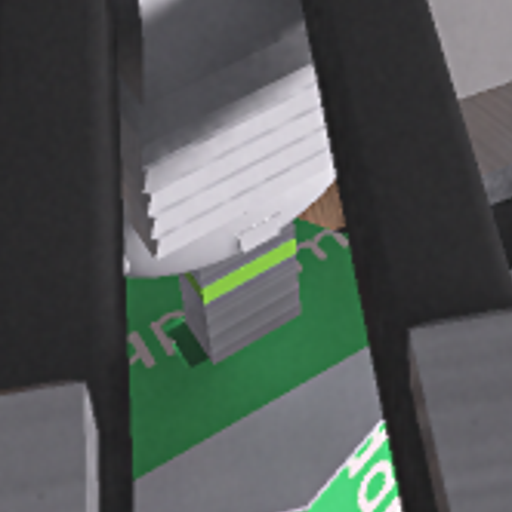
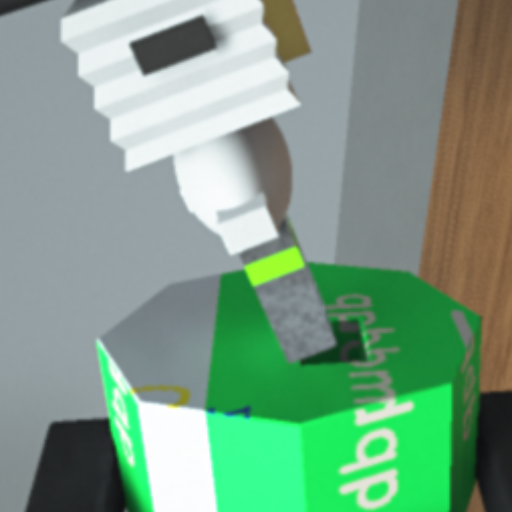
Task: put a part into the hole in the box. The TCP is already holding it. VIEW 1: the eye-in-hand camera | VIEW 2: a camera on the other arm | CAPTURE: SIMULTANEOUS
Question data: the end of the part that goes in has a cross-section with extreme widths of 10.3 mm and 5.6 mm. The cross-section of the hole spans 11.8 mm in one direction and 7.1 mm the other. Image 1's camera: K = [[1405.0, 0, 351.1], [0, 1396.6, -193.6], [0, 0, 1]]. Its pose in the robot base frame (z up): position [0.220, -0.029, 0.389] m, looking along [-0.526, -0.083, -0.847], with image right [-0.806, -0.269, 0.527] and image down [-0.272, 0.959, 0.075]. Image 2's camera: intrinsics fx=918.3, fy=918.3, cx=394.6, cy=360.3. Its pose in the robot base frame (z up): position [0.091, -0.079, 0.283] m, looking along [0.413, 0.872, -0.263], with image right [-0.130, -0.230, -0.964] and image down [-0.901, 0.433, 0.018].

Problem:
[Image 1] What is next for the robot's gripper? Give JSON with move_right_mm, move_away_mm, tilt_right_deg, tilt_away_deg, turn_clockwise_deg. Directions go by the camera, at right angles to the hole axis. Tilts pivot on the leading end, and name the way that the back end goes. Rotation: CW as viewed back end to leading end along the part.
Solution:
{"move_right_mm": -1.4, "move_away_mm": 2.7, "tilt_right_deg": -7, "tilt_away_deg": 17, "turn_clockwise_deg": 4}
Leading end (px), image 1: [244, 320]
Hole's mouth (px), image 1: [228, 318]
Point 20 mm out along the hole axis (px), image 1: [176, 163]
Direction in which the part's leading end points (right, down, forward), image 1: [0.03, 0.82, 0.58]
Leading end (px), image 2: [307, 334]
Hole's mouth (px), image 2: [332, 338]
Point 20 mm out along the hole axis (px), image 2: [325, 168]
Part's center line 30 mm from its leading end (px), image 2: [199, 82]
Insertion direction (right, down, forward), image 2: [0.01, 0.89, 0.45]
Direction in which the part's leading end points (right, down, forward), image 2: [0.30, 0.80, 0.52]
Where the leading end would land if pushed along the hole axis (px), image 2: [308, 343]
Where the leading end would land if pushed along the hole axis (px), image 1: [246, 329]
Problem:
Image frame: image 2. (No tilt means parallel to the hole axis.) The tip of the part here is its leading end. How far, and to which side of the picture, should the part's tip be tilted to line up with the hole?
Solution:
17.6° to the left
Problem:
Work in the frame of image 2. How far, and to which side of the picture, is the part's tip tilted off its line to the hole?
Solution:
17.6° to the right
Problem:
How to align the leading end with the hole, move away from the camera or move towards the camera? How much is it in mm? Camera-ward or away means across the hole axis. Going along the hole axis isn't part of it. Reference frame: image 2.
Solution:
Away, 1 mm
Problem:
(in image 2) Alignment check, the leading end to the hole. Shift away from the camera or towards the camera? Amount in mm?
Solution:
Away, 1 mm
